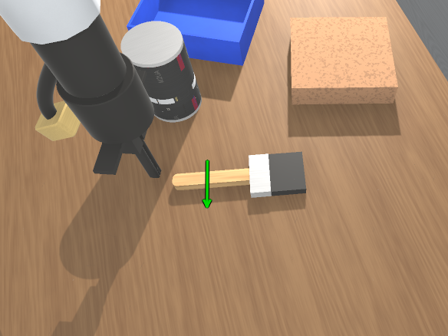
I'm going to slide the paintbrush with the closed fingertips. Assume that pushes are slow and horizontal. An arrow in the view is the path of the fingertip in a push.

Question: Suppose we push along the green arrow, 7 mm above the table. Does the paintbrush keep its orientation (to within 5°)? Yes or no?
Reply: No
